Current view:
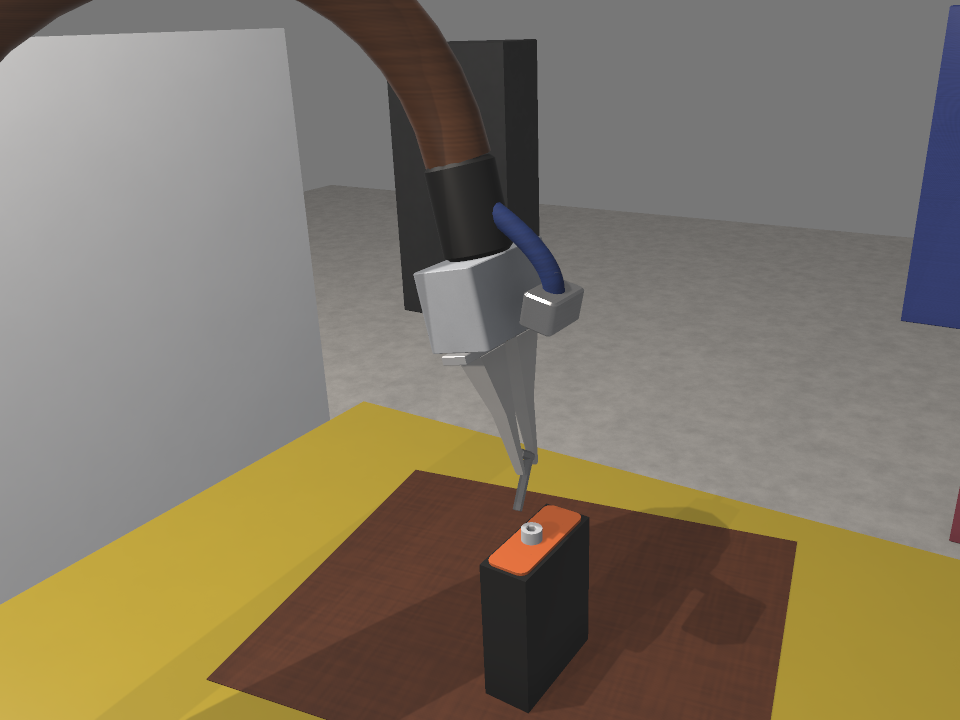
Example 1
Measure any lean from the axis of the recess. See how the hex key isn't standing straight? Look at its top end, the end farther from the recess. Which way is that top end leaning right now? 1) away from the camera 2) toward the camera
1

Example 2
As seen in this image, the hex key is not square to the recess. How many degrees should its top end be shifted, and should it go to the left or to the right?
13.5 degrees, to the left

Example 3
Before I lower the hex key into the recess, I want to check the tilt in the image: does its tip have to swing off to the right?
Yes

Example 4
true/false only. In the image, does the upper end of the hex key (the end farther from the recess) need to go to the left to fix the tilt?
true

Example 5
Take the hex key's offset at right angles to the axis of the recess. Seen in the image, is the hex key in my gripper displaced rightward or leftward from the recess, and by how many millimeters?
Leftward, 9.6 mm

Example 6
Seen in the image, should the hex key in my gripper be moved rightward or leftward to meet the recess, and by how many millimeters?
Rightward, 9.6 mm

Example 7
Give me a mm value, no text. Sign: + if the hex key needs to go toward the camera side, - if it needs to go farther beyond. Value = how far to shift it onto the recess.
2.5

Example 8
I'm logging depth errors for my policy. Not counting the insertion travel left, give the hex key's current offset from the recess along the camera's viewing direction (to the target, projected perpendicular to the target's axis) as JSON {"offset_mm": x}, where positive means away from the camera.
{"offset_mm": 2.5}
